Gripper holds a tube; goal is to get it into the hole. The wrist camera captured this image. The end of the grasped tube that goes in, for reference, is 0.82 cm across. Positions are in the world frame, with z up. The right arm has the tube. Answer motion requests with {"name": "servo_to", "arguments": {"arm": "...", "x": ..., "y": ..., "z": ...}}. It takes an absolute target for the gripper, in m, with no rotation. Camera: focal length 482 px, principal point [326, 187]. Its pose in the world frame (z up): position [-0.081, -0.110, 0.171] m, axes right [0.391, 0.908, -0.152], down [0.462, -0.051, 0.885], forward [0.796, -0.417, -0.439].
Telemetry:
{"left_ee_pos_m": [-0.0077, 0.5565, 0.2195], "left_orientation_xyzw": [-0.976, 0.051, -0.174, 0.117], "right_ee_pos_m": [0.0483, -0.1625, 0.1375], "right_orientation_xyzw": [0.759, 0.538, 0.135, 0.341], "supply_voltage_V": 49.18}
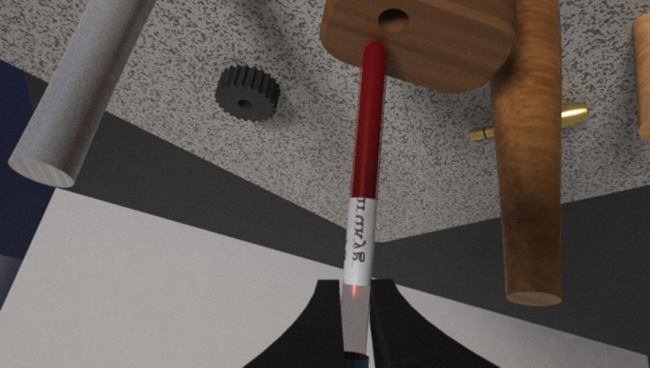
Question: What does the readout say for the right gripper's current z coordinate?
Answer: 0.1375
